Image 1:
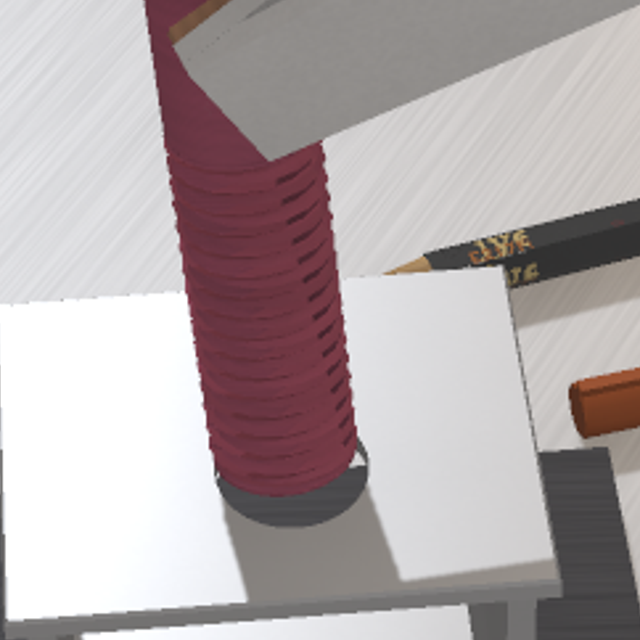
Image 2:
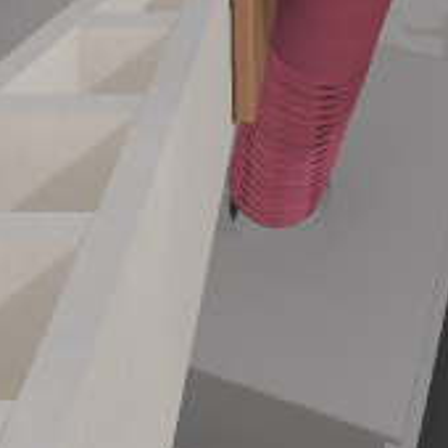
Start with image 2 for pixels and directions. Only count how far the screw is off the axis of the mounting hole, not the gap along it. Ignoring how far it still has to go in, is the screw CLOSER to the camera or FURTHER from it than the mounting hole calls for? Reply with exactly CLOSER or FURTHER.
FURTHER

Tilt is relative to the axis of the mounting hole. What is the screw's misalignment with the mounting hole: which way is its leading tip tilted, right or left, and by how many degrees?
Left, 11.5 degrees

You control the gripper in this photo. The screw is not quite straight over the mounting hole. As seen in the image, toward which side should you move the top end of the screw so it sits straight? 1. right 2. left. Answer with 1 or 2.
2
